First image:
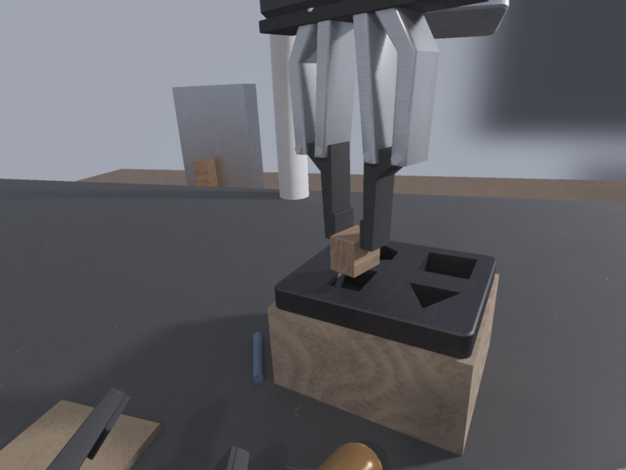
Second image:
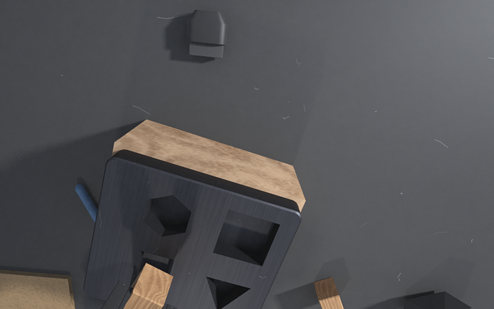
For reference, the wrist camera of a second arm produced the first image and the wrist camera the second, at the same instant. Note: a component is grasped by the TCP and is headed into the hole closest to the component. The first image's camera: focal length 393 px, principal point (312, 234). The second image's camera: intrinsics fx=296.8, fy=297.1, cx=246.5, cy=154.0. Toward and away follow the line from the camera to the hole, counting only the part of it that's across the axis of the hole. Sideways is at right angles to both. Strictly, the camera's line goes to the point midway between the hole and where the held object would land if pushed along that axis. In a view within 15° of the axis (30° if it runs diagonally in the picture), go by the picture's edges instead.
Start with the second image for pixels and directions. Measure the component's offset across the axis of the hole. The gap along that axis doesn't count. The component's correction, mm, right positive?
-1.7 mm

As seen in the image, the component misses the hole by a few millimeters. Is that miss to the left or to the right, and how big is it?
To the right, 1.7 mm

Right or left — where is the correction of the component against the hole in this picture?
Left

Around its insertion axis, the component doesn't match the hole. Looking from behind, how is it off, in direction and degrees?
Clockwise by 14.5°
